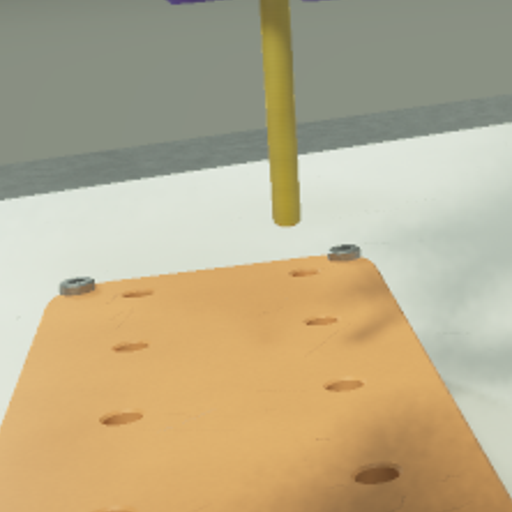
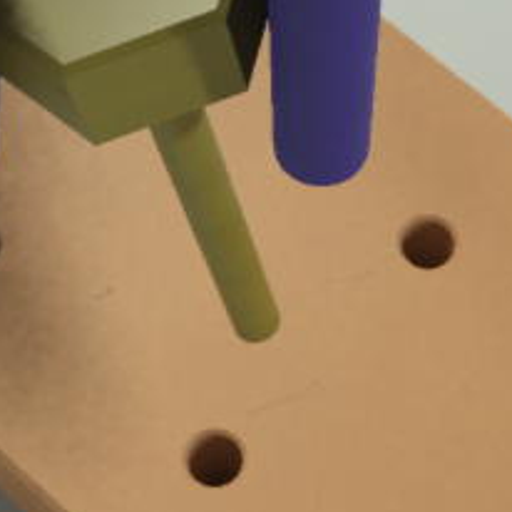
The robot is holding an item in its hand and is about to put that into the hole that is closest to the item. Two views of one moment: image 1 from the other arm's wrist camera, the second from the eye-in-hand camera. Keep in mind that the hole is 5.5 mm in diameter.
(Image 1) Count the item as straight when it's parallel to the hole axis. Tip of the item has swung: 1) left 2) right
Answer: 1
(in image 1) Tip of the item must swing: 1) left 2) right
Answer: 2
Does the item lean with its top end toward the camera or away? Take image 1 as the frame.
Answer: toward
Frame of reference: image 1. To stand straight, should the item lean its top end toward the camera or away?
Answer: away
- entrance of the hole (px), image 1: (345, 383)
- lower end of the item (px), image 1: (287, 222)
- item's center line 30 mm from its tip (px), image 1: (275, 17)
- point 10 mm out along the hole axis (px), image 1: (338, 319)
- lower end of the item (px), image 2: (257, 324)
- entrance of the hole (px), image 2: (214, 459)
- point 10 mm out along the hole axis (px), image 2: (208, 423)
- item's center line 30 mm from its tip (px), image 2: (169, 99)
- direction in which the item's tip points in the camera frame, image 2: [0.16, 0.37, 0.91]
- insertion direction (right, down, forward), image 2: [0.00, 0.28, 0.96]
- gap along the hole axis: 25.0 mm
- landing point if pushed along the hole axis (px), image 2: (264, 427)
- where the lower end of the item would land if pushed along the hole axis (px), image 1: (305, 386)
